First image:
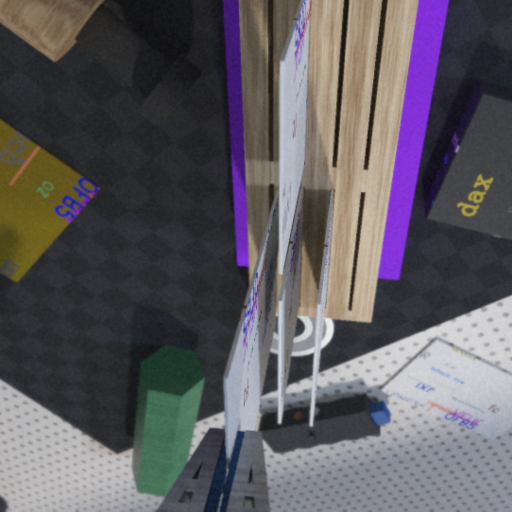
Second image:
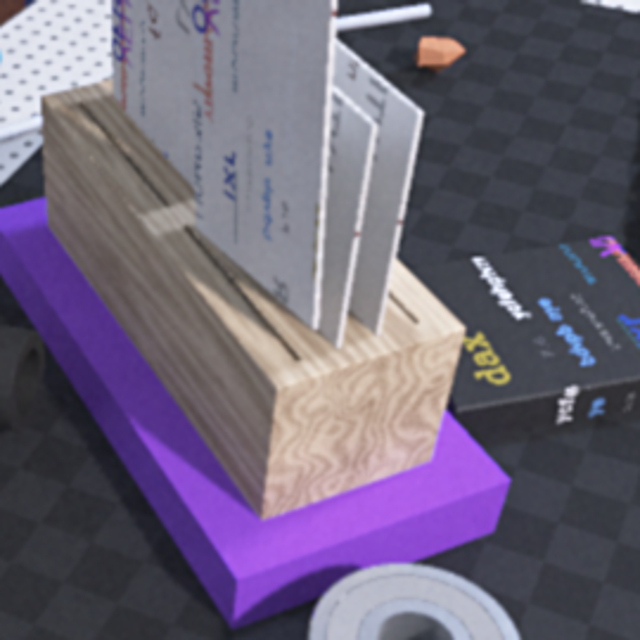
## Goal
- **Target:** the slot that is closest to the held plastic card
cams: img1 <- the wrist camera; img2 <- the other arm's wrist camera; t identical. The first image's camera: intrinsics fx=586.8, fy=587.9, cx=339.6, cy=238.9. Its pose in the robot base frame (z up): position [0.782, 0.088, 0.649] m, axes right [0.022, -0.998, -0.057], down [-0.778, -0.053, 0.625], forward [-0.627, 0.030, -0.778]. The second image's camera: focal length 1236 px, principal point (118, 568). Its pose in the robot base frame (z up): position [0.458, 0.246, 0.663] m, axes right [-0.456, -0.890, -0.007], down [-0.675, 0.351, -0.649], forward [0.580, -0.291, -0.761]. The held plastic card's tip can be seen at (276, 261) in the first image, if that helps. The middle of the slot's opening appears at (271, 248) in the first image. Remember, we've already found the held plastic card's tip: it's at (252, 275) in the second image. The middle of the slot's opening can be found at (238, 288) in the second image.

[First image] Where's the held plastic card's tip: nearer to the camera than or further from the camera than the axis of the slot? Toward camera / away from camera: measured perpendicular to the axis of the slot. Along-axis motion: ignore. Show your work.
The first image: leading end at (276, 261), slot at (271, 248)
The second image: leading end at (252, 275), slot at (238, 288)
Let g be the gap along the axis, d the offset away from the first image's camera, and s the offset to the right in the first image
s ≈ 2.4 mm
In the first image it looks 3.8 mm out along the axis: 0.65 g + 0.76 d - 0.01 s = 3.8
In the second image it looks 3.1 mm out along the axis: 0.8 g - 0.56 d + 0.22 s = 3.1
Solving: g = 4.2 mm, d = 1.4 mm
Answer: Further
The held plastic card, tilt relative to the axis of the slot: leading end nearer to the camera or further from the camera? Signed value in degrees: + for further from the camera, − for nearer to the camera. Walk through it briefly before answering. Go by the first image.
If it were straight, the held plastic card would be seen about 42° from end-on
It's seen about 33° from end-on
Its back end leans 42 - 33 = 9° nearer to the camera, so its leading end points further from the camera
Answer: 9
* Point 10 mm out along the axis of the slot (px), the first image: (267, 267)
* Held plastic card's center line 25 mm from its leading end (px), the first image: (266, 304)
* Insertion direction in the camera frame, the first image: [0.06, -0.63, 0.78]
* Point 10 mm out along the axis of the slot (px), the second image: (241, 251)
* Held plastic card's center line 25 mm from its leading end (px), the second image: (254, 166)
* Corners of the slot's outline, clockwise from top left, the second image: (183, 227), (188, 226), (300, 357), (294, 358)
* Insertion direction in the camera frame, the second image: [0.01, 0.65, 0.76]
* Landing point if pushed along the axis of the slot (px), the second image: (250, 290)
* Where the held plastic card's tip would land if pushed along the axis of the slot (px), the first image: (277, 253)
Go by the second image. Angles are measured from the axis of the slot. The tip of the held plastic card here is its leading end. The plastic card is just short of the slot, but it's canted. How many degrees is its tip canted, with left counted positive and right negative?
-4°
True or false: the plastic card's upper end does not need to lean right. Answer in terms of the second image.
false
